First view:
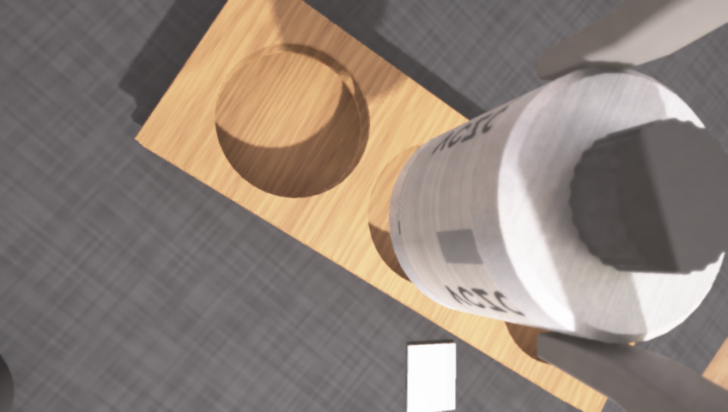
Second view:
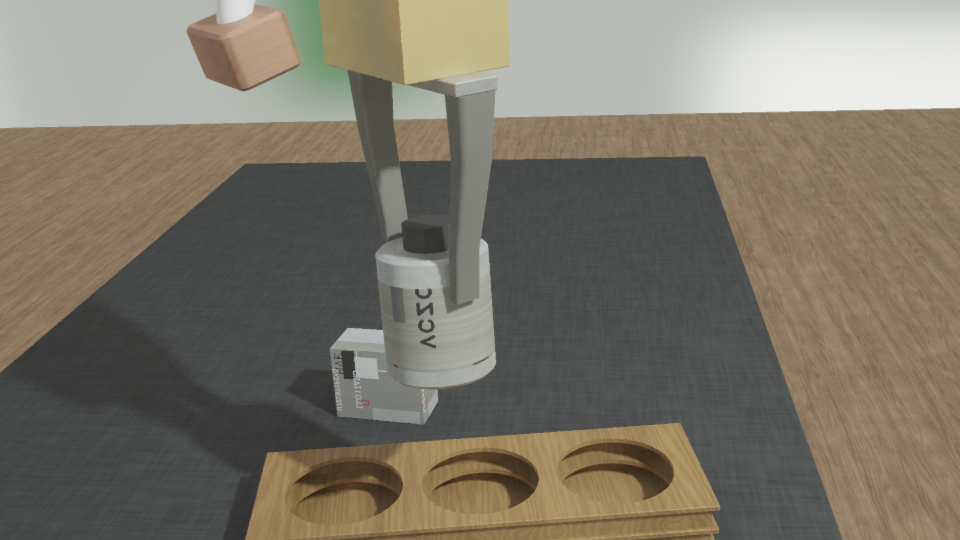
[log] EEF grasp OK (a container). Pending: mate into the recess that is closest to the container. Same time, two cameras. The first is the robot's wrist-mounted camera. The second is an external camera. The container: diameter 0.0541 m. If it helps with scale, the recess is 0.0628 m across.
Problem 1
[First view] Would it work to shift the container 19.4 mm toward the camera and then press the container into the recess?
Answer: Not yet. That move goes the wrong way. Swing the container's tail end 5 degrees down in the image, pivoting on its leading end. Move the container 19.4 mm away from the camera. Then slide it straight in.

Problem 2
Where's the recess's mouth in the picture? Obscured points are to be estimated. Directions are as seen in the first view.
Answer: (437, 214)

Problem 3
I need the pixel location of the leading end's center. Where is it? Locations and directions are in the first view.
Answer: (472, 219)

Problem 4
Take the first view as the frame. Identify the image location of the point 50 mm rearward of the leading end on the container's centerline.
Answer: (582, 206)

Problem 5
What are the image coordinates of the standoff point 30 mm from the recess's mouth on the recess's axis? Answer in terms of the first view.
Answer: (468, 215)

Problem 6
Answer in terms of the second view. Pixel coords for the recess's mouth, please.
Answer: (480, 479)

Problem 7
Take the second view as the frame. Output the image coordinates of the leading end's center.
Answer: (441, 368)

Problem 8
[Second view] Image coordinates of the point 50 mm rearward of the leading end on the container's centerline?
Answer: (433, 272)

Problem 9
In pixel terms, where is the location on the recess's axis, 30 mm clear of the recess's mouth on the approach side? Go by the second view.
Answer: (477, 430)

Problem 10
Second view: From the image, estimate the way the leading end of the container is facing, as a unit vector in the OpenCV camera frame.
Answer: [0.07, 0.95, 0.29]

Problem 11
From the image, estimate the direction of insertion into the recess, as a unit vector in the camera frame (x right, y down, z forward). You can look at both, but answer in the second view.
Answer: [0.05, 0.93, 0.37]

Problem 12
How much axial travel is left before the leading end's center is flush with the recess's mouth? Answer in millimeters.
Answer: 73.0 mm

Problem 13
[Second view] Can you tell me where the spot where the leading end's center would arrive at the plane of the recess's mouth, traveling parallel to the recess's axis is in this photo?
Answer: (450, 492)

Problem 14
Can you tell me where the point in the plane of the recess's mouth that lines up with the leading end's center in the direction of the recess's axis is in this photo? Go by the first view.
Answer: (395, 215)
